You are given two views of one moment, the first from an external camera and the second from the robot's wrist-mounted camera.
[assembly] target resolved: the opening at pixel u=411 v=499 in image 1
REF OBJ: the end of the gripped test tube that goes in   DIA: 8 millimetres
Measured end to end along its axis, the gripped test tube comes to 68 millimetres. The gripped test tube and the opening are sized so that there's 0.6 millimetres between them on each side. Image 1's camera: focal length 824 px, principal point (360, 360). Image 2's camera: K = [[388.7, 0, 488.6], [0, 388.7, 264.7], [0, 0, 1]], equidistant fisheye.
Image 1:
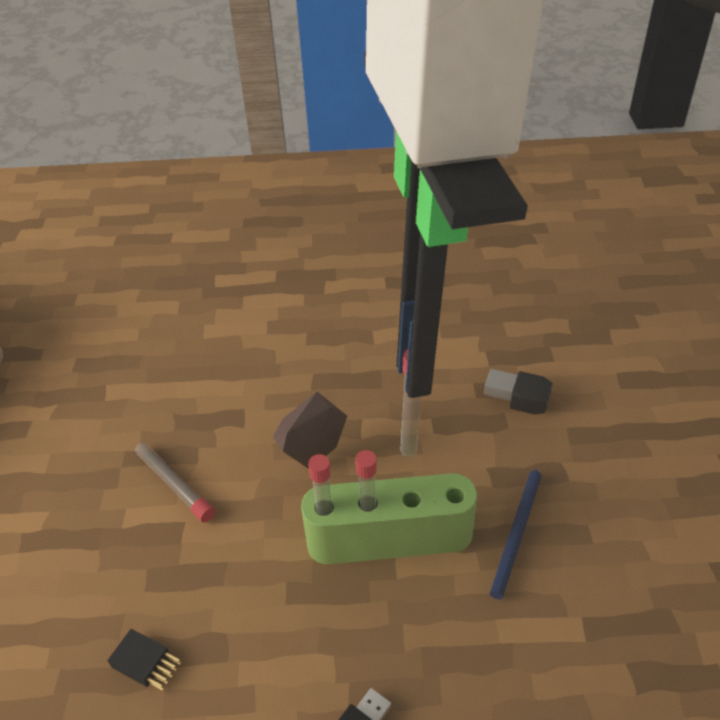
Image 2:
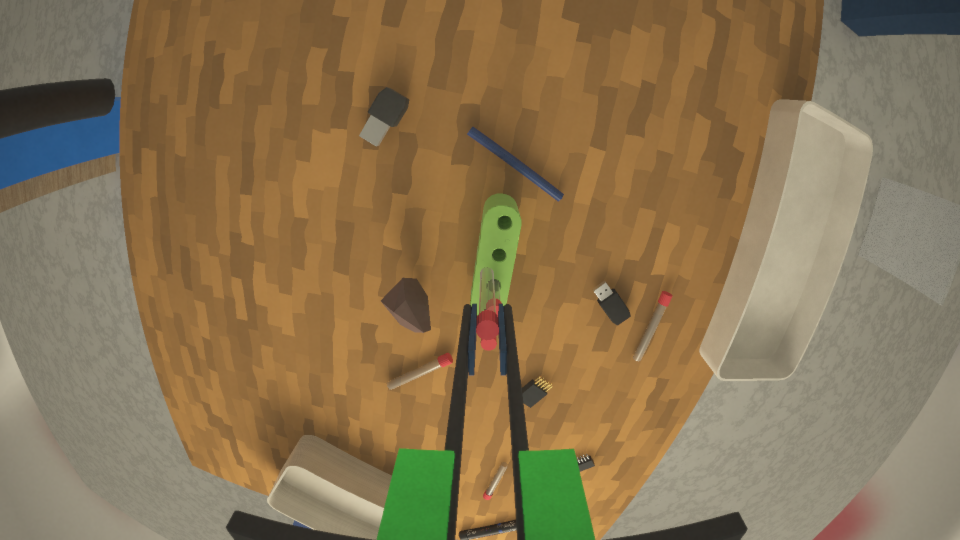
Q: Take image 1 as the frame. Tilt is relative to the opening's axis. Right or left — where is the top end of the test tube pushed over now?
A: It is pushed over to the right.
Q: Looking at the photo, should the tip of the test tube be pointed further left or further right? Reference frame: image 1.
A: It should be pointed further right.
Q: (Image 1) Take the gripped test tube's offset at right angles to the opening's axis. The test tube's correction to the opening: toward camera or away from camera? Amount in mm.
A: Toward camera, 7.6 mm.
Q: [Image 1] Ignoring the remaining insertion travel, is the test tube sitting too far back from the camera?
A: Yes.
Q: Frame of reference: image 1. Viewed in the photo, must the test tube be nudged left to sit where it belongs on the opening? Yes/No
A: No
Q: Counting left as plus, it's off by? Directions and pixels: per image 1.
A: 2.0 mm
